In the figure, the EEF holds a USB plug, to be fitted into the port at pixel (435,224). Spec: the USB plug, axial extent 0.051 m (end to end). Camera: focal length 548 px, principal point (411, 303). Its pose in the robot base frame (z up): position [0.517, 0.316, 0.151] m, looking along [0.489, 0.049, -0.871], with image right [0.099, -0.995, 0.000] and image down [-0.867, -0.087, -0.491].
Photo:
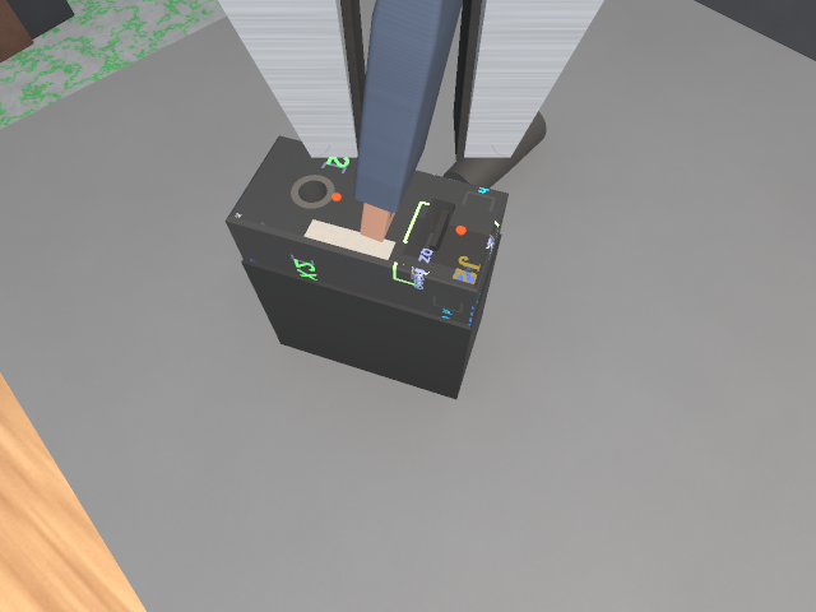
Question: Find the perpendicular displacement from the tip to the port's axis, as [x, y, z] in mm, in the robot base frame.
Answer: [4.9, -10.0, 0.0]
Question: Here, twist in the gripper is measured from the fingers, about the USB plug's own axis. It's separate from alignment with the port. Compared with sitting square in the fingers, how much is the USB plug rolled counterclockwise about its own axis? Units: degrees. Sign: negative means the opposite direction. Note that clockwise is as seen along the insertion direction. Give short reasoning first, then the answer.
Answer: Across its tip, its midline runs from (370, 210) to (393, 218)
Square in the fingers, that would run from (369, 213) to (393, 215)
So it's rolled about 19° clockwise
Final answer: -19
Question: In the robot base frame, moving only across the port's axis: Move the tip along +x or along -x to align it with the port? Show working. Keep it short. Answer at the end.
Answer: Move right ≈ 10.5 mm, along [0.10, -0.99, 0.00]
Move farther from the camera ≈ 3.9 mm, along [0.99, 0.10, 0.00]
x: 10.5 × 0.1 + 3.9 × 0.99 = 4.9 mm
Final answer: +x
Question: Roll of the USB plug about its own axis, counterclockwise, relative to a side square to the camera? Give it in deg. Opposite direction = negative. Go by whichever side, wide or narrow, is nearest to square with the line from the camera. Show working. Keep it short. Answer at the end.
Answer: Across its tip, its midline runs from (370, 210) to (393, 218)
Square to the camera, that would run from (370, 211) to (393, 216)
So it's rolled about 11° clockwise
Final answer: -11
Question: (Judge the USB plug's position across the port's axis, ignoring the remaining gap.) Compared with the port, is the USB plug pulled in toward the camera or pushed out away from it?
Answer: Pulled in
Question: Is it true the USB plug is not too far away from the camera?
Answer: Yes
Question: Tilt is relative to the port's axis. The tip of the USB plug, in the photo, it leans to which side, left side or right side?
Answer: left
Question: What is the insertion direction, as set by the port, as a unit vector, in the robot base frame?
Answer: [0.00, 0.00, -1.00]
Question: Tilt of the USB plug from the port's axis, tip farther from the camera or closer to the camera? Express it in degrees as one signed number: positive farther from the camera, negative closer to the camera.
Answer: 4
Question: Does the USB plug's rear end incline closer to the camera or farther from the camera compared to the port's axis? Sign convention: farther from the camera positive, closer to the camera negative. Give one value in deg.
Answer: -4
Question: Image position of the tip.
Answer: (381, 214)
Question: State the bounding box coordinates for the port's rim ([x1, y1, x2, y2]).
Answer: [413, 198, 456, 252]
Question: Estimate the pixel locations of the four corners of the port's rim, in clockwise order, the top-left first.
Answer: (432, 198), (456, 204), (438, 252), (413, 245)
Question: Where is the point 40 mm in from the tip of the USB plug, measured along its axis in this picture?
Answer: (417, 27)
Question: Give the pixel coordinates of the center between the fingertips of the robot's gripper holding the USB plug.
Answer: (411, 136)
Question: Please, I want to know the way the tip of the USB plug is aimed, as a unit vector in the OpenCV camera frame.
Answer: [-0.16, 0.43, 0.89]
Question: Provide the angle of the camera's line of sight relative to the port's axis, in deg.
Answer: 38 degrees
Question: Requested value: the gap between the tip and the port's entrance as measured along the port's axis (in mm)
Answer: 8.1 mm
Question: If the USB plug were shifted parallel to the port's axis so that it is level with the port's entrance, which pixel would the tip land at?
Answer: (383, 239)
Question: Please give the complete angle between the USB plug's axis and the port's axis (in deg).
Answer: 10 degrees
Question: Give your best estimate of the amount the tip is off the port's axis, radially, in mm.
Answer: 11.1 mm
